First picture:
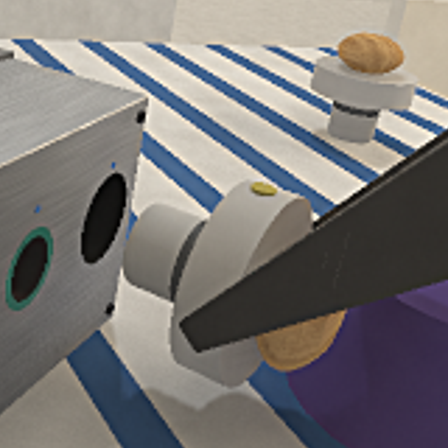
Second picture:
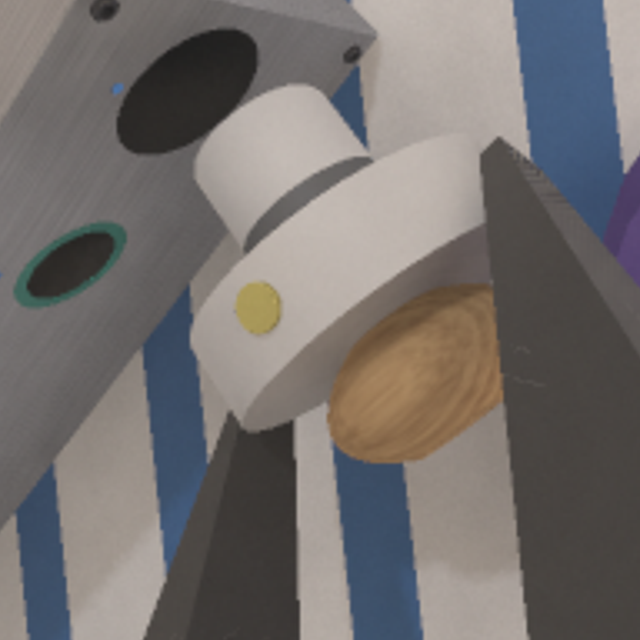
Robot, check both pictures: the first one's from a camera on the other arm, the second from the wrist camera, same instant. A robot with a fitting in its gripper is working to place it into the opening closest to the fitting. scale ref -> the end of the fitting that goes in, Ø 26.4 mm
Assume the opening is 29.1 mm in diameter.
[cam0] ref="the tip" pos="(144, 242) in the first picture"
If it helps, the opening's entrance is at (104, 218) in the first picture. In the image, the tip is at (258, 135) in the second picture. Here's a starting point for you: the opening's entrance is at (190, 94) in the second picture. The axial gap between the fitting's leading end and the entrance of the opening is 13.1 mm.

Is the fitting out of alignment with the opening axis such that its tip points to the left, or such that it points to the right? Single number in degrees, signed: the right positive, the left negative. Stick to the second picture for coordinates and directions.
5

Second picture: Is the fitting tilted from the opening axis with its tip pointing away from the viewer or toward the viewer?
toward

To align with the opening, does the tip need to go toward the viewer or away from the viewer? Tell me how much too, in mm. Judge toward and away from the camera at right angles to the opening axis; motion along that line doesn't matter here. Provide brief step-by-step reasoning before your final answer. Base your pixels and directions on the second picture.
The second picture: tip at (258, 135), opening at (190, 94)
The first picture: tip at (144, 242), opening at (104, 218)
Let g be the gap along the axis, d the offset away from the second picture's camera, and s the offset to the right in the second picture
s ≈ 4.3 mm
In the second picture it looks 12.6 mm out along the axis: 0.85 g + 0.52 d - 0.01 s = 12.6
In the first picture it looks 2.9 mm across the axis (down is positive): 1.0 d + 0.01 s = 2.9
Solving: g = 13.1 mm, d = 2.9 mm
Answer: toward, 2.9 mm

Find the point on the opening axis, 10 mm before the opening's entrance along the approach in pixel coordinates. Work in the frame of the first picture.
(134, 228)

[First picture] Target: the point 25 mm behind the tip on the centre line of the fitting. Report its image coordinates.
(219, 273)

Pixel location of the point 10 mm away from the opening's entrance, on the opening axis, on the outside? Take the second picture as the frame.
(223, 133)

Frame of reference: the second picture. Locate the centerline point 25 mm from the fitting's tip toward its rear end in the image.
(340, 248)

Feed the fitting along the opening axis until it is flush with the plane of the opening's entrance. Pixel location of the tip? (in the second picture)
(214, 85)

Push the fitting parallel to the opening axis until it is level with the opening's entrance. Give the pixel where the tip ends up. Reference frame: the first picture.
(106, 229)

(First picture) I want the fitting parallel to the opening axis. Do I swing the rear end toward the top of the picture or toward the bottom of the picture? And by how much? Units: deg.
up, 3°
